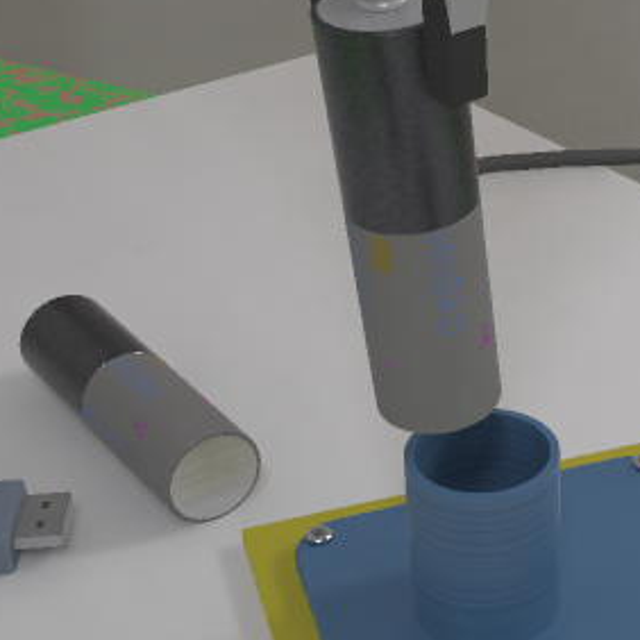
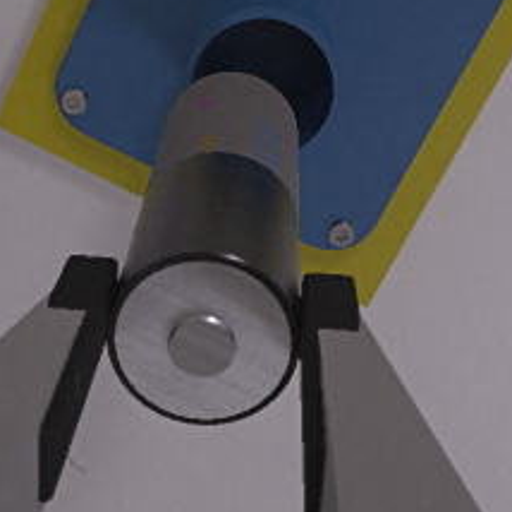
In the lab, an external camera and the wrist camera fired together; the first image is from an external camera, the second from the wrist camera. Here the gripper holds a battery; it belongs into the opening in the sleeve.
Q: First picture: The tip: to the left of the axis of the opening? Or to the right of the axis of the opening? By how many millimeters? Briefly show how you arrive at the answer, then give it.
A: Tip at (439, 396), opening at (482, 451)
Gap along the axis ≈ 11.7 mm
Pushed straight in, it lands at (442, 453)
Its miss has a component of 39.8 px left
Scale that way ≈ 5.84 px/mm
Offset = 39.8 / 5.84 = 6.8 mm
Answer: left, 6.8 mm

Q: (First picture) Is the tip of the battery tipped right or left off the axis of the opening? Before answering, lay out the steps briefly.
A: Tip at (439, 396)
50 mm back along its center line: (401, 130)
If it were straight, that would be at (425, 121)
The difference has a component of 23.1 px left
At about 6.75 px/mm, that's 23.1 / 6.75 = 3.4 mm
Its back end leans asin(3.4 / 50) = 4° that way, so its tip points right
Answer: right

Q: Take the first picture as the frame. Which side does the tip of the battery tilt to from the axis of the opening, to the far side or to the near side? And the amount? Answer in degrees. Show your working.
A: If it were straight, the battery would be seen about 57° from end-on
It's seen about 54° from end-on
Its back end leans 57 - 54 = 3° to the near side, so its tip points to the far side
Answer: far side, 3 degrees

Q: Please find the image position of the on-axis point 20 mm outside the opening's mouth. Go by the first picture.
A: (478, 353)

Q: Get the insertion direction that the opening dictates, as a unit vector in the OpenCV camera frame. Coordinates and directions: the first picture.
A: [-0.04, 0.84, 0.54]

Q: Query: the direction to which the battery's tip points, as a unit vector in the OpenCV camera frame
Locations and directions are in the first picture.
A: [0.02, 0.81, 0.59]

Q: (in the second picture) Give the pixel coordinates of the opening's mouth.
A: (262, 90)

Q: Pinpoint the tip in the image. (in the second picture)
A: (231, 135)

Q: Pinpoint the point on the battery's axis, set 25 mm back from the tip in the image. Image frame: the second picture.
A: (223, 192)

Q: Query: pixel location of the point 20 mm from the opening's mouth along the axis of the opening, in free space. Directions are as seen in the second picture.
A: (260, 116)

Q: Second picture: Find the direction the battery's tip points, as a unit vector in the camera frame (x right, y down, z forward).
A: [0.08, -0.39, 0.92]

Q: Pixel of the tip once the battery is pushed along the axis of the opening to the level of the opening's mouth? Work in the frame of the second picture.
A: (234, 119)

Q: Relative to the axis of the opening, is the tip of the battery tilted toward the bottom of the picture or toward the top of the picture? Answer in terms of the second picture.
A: up

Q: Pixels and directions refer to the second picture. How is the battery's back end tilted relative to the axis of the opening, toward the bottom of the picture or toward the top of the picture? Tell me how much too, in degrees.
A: down, 5 degrees

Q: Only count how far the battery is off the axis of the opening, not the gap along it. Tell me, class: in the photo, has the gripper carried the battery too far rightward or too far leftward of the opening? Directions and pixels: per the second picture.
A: It has carried it too far leftward.

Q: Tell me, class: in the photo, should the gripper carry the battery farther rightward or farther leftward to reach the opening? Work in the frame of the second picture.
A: It should carry it farther rightward.
